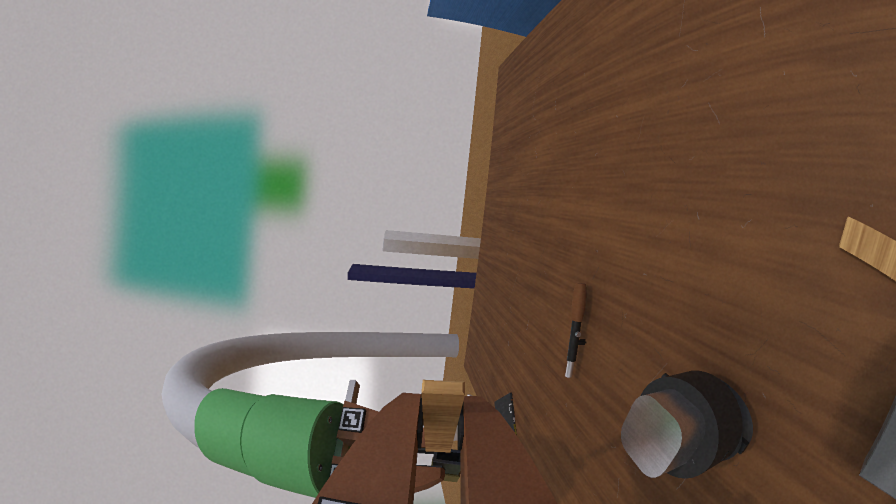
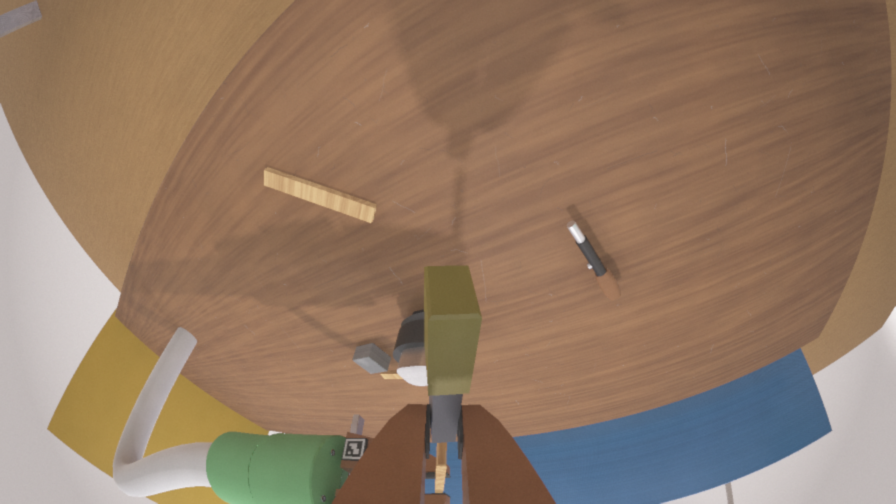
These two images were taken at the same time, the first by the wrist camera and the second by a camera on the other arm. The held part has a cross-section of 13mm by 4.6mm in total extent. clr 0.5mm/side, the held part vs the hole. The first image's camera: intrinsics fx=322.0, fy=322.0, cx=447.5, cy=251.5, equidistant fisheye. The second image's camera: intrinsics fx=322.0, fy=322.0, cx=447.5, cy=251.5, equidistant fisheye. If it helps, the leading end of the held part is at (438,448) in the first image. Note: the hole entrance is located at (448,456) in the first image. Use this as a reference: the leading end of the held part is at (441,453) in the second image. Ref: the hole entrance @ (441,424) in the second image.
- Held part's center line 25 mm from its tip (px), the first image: (439,437)
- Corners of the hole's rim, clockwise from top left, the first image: (437,450), (461,453), (460,462), (436,458)
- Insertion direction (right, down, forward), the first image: [-0.04, 0.74, 0.67]
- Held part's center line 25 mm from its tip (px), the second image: (440,469)
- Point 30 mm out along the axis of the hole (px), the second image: (439,449)
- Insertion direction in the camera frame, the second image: [0.04, -0.84, -0.55]
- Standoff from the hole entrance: 18.6 mm
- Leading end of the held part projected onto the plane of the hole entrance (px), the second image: (443,437)
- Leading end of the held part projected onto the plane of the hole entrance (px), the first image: (437,454)
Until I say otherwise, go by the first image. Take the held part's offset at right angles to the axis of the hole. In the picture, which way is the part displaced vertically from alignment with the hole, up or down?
Up
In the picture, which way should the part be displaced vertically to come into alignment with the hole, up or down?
Down
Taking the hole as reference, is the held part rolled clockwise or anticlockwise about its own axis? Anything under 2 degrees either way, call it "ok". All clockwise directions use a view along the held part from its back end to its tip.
Anticlockwise
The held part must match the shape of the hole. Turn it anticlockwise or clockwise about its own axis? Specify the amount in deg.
6.0 degrees clockwise
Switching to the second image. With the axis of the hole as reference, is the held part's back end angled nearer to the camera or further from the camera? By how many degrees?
0.0 degrees
